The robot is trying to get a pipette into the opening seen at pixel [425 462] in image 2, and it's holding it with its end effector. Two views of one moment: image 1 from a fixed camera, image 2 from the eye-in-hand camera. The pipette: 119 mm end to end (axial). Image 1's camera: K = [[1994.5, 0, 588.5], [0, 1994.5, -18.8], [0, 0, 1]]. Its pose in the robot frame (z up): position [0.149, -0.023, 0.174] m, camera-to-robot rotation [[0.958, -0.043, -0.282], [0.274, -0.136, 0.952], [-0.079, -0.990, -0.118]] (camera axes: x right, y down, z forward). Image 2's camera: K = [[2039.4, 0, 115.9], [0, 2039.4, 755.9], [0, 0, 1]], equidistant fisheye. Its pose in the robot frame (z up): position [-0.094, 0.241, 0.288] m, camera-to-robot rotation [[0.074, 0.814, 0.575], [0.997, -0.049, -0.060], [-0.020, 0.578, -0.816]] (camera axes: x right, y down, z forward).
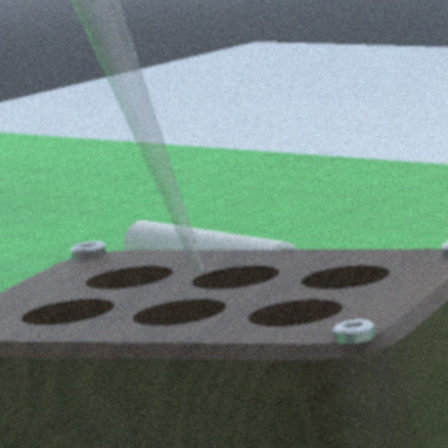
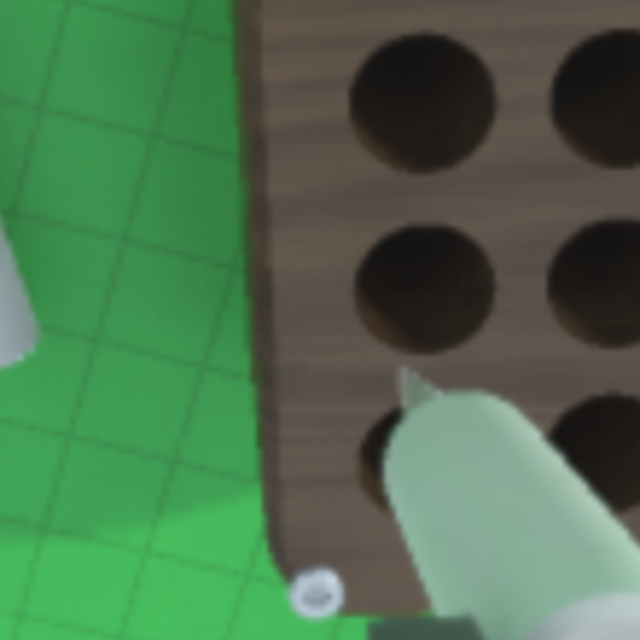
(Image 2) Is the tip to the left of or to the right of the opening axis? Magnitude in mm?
0 mm
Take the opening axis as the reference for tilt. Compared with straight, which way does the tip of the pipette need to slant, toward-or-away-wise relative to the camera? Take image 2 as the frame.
Toward the camera
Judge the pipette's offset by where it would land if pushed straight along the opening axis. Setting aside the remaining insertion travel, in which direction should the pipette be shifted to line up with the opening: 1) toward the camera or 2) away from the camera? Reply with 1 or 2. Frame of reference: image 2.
2
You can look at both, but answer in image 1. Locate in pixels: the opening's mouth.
[295, 312]
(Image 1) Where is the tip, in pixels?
[200, 272]
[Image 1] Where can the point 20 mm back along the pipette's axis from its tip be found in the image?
[156, 157]
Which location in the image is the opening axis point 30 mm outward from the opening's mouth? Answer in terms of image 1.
[277, 130]
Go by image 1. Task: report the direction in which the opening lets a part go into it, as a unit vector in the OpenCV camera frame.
[0.08, 0.99, 0.12]
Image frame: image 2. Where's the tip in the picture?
[403, 373]
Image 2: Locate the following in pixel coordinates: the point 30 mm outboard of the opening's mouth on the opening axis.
[458, 601]
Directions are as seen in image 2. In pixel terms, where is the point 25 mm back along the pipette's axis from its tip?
[427, 412]
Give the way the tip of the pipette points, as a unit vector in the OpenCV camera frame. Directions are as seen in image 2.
[0.05, -0.32, 0.95]
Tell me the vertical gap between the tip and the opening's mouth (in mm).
8
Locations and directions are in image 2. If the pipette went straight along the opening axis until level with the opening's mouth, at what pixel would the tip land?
[395, 344]
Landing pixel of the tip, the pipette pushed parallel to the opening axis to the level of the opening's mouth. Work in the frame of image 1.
[205, 318]
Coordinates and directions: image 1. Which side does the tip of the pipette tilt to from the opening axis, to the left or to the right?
Right
